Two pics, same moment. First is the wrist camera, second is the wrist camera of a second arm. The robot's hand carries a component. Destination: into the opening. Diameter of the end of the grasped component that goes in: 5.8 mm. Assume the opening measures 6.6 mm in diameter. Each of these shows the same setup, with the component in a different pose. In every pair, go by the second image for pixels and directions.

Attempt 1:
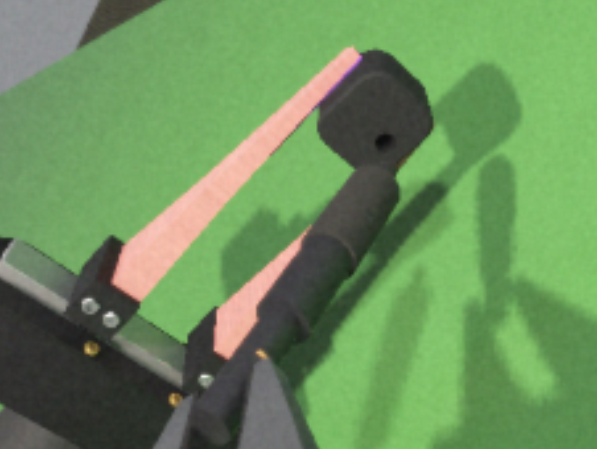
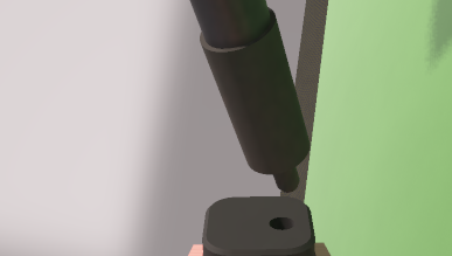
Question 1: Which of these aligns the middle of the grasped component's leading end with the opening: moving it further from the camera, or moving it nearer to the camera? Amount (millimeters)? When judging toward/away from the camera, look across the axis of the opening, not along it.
further, 1.1 mm

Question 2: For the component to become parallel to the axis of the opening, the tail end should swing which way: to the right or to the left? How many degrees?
right, 14 degrees

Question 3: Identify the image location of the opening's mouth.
(281, 223)

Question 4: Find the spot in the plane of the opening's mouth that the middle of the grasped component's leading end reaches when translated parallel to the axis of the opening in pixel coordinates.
(288, 225)

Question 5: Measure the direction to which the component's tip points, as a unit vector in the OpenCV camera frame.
[0.27, 0.59, 0.76]

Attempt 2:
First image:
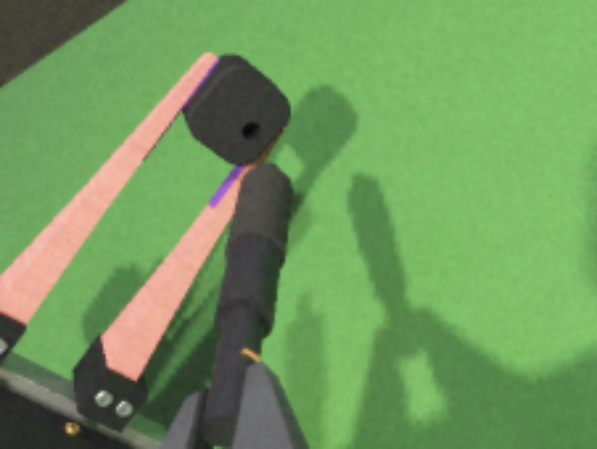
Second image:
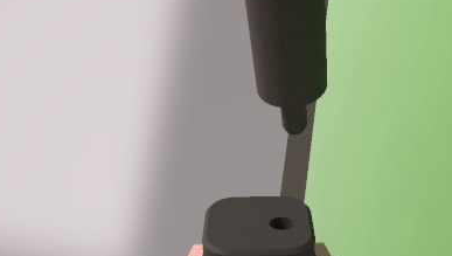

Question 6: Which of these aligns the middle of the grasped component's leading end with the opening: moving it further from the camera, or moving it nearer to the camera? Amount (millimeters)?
further, 2.0 mm

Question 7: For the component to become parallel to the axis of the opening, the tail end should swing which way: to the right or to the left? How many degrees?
right, 5 degrees

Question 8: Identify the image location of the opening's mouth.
(281, 223)

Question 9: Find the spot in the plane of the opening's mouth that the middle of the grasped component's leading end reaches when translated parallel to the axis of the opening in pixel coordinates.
(293, 227)

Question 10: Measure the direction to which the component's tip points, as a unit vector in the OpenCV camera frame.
[0.11, 0.61, 0.79]

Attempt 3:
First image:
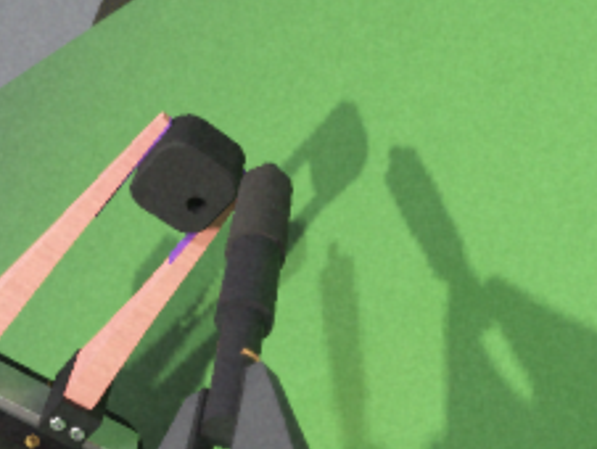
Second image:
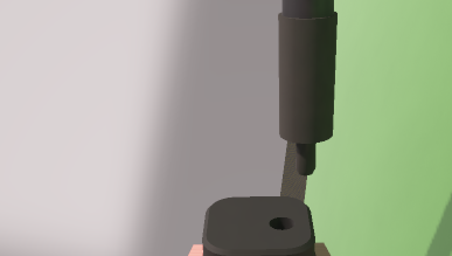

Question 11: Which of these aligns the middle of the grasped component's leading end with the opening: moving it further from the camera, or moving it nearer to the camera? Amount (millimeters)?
nearer, 27.4 mm

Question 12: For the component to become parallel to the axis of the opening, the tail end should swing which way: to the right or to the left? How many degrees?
right, 1 degree

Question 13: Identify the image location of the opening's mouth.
(281, 223)

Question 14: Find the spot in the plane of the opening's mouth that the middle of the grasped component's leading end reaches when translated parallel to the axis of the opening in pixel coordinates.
(305, 177)

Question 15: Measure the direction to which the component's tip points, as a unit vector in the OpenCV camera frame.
[0.03, 0.85, 0.53]

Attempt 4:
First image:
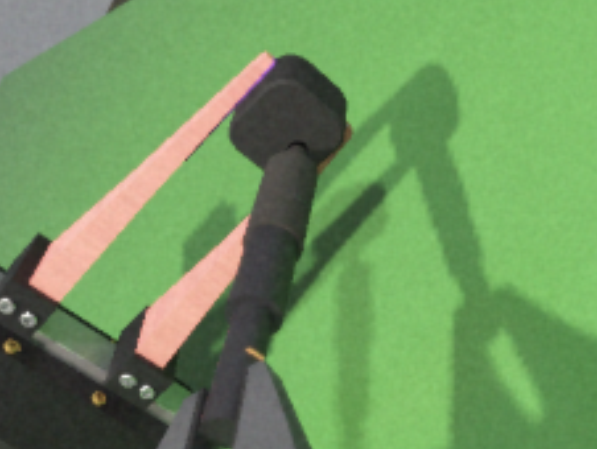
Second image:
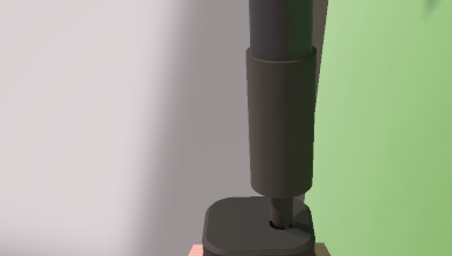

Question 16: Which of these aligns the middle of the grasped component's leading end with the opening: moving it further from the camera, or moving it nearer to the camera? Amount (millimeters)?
further, 0.1 mm

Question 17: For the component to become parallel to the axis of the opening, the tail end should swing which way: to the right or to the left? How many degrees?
right, 1 degree

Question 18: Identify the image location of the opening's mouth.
(281, 223)

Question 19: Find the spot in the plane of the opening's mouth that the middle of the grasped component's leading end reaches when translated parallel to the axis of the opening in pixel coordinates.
(281, 223)

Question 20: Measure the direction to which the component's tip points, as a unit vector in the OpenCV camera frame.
[0.03, 0.79, 0.61]
